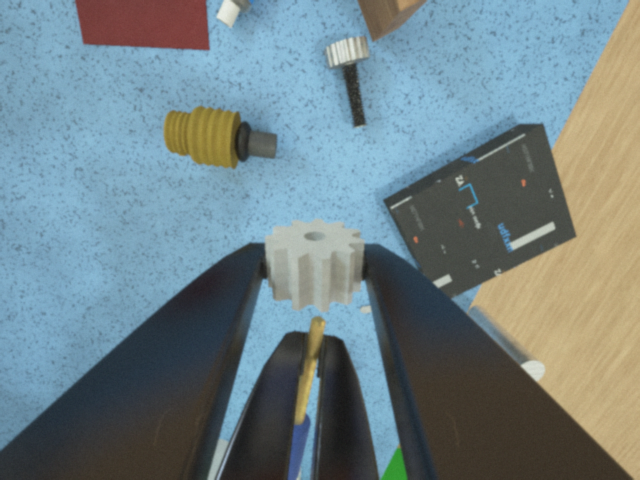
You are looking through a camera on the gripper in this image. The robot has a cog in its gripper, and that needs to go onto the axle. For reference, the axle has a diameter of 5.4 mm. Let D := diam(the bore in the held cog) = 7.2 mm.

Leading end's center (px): x=314, y=284
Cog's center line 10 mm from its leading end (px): x=314, y=258
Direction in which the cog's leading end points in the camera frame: [-0.01, 0.91, 0.42]
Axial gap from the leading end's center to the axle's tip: 14.4 mm
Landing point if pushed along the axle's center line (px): x=308, y=317

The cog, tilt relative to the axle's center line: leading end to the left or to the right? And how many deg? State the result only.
Right, 9°

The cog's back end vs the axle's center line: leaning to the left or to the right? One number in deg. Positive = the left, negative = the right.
+9
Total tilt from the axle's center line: 9°
